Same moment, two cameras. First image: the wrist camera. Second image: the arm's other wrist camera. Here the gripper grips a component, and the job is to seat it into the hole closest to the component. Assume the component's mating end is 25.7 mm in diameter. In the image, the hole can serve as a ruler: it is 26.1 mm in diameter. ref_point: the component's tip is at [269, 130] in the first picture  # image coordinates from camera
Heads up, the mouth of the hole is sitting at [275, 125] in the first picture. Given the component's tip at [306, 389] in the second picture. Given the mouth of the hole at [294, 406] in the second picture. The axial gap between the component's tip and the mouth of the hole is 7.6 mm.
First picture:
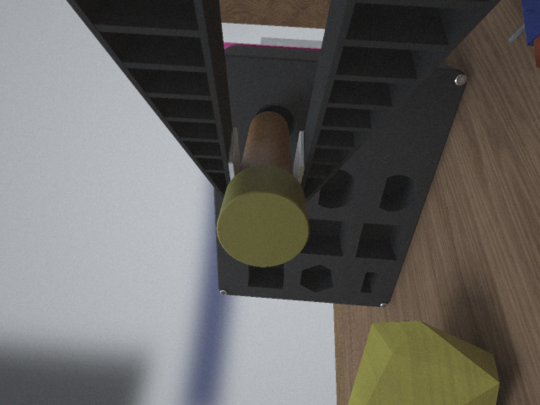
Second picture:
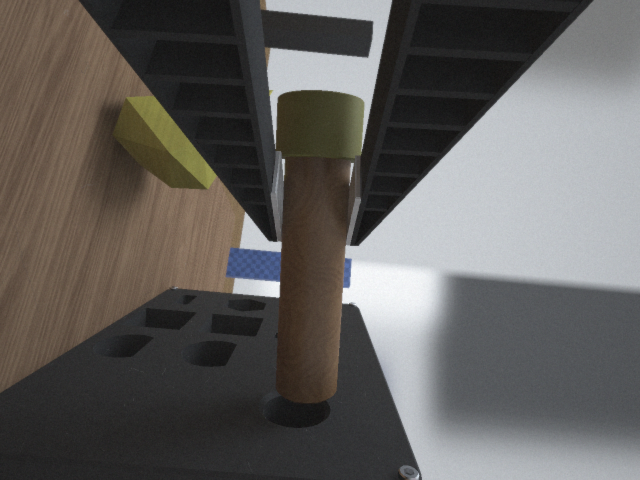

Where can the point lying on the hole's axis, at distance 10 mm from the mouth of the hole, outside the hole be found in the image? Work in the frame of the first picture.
[274, 130]

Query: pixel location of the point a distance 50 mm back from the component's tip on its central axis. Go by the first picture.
[267, 159]

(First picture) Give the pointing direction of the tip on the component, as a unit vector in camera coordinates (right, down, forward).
[0.02, -0.50, 0.86]

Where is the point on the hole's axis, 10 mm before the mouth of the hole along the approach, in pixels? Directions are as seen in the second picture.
[296, 383]

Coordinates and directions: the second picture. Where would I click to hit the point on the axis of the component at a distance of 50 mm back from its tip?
[312, 272]

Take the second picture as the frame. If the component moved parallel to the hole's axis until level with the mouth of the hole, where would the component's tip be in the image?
[304, 405]

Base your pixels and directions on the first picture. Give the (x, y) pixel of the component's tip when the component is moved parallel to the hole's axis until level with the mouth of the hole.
[269, 126]

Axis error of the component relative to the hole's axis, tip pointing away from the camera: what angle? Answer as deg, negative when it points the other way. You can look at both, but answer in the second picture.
1

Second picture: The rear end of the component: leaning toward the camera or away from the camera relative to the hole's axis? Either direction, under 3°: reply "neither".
neither

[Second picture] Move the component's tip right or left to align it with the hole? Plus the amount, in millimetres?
Left, 4.0 mm

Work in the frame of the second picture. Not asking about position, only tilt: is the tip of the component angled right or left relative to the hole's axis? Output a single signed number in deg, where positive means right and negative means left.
2

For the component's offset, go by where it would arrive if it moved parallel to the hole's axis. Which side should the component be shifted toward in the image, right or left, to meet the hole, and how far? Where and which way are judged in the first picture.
Right, 3.9 mm

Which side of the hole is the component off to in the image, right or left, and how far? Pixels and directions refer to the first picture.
Left, 3.9 mm
